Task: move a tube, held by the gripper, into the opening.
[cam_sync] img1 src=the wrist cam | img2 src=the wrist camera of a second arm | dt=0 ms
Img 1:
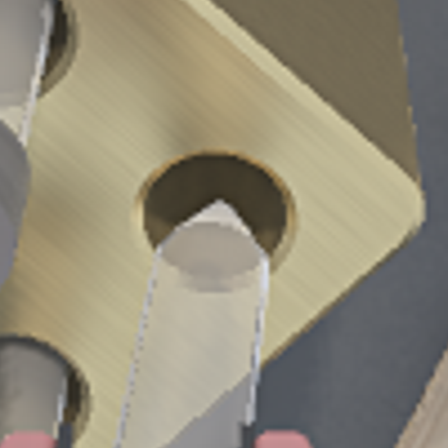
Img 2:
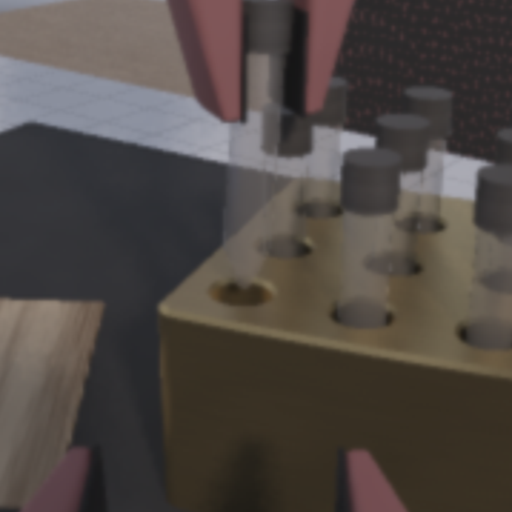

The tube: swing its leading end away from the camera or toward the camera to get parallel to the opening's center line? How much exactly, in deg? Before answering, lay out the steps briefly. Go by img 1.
Leading end at [220, 214]
30 mm back along its center line: [184, 427]
If it were straight, that would be at [210, 421]
The difference has a component of 7.4 px away from the camera
At about 10.99 px/mm, that's 7.4 / 10.99 = 0.7 mm
Its rear end leans asin(0.7 / 30) = 1° that way, so its leading end points toward the camera
Answer: 1 deg away
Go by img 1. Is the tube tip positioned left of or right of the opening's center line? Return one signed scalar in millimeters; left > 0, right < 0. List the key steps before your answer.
Leading end at [220, 214], opening at [214, 221]
Gap along the axis ≈ 2.3 mm
Pushed straight in, it lands at [220, 200]
Its miss has a component of 5.2 px right
Scale that way ≈ 11.01 px/mm
Offset = 5.2 / 11.01 = 0.5 mm
Answer: -0.5
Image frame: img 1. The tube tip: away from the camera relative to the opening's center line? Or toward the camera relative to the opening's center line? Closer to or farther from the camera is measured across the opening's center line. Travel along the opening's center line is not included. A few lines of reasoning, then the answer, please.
Img 1: leading end at [220, 214], opening at [214, 221]
Img 2: leading end at [243, 285], opening at [242, 291]
Let g be the gap along the axis, d the offset away from img 1's camera, and s the offset to the right in img 1
s ≈ 0.5 mm
In img 1 it looks -0.7 mm out along the axis: 0.52 g + 0.85 d = -0.7
In img 2 it looks 1.1 mm out along the axis: 0.9 g + 0.41 d - 0.15 s = 1.1
Solving: g = 2.3 mm, d = -2.2 mm
Answer: toward
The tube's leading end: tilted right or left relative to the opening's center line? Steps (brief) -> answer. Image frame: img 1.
Leading end at [220, 214]
30 mm back along its center line: [184, 427]
If it were straight, that would be at [210, 421]
The difference has a component of 25.6 px left
At about 13.14 px/mm, that's 25.6 / 13.14 = 1.9 mm
Its rear end leans asin(1.9 / 30) = 4° that way, so its leading end points right
Answer: right
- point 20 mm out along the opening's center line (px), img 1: [208, 351]
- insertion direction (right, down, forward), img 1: [-0.02, -0.32, 0.95]
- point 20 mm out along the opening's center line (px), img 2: [243, 205]
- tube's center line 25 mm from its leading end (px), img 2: [251, 175]
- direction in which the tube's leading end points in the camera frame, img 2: [-0.08, 0.97, 0.24]
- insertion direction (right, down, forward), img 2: [-0.03, 0.96, 0.28]
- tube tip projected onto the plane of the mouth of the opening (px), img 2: [243, 295]
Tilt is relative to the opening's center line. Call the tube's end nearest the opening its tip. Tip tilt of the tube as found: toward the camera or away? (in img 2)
As found, the tip is tilted 3° toward the camera.
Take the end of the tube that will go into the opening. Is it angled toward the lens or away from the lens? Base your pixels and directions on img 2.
Toward the lens
